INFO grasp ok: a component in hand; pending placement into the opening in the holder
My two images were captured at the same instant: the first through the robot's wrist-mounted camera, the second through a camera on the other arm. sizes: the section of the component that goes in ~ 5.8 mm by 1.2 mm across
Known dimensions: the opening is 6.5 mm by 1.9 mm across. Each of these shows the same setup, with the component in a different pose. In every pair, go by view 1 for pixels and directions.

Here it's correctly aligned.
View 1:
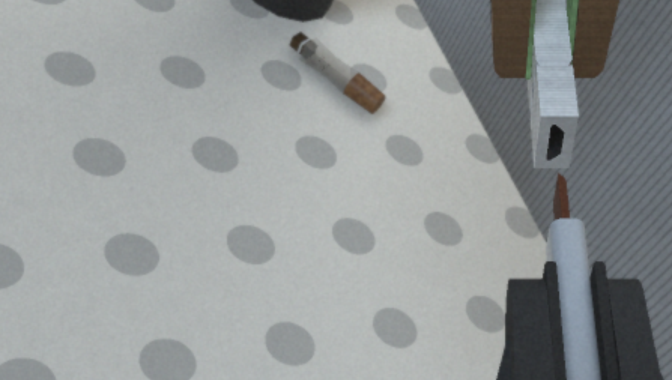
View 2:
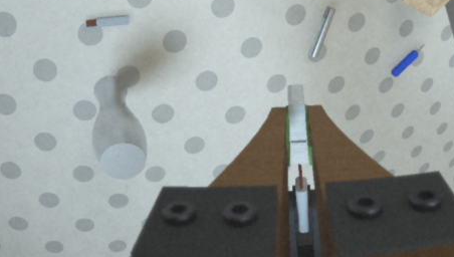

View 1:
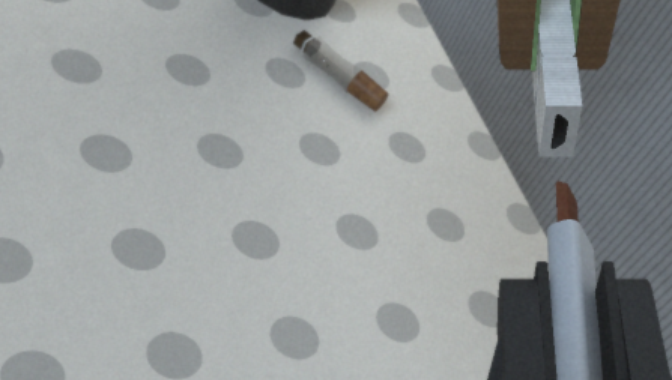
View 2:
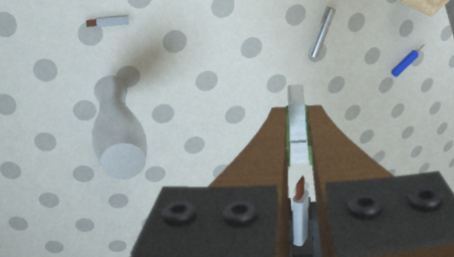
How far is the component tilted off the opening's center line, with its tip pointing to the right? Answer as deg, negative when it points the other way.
2

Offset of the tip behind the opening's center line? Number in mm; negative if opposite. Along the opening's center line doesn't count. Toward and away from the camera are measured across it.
-1

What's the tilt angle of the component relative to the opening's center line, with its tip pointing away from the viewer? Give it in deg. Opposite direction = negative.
5

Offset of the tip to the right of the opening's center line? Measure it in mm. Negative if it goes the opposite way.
0
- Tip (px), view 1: [568, 192]
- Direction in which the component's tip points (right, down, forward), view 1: [0.05, -0.81, 0.59]

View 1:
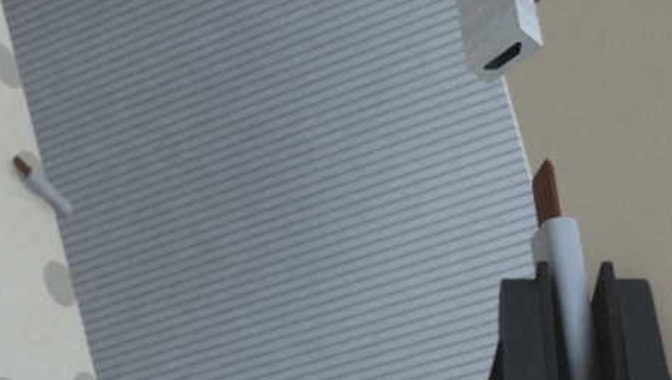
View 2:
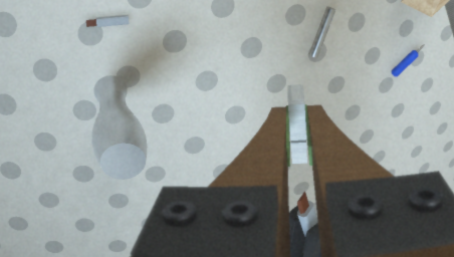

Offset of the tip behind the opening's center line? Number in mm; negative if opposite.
-1

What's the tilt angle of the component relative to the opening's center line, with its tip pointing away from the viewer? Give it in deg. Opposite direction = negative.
-9

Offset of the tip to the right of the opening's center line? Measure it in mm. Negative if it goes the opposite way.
2
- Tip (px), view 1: [543, 168]
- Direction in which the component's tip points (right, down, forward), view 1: [-0.11, -0.95, 0.29]

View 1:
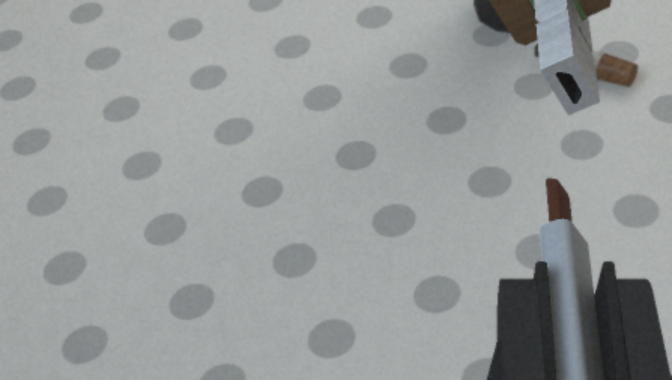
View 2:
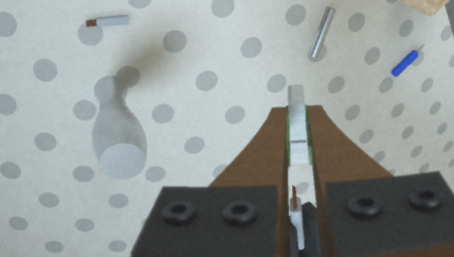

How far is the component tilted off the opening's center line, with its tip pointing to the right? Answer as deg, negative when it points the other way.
0

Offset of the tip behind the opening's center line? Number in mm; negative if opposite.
0

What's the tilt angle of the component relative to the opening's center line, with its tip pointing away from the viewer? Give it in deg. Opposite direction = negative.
1

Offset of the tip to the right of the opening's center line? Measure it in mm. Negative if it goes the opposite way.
-3
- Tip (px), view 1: [559, 188]
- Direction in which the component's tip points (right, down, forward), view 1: [0.00, -0.84, 0.54]
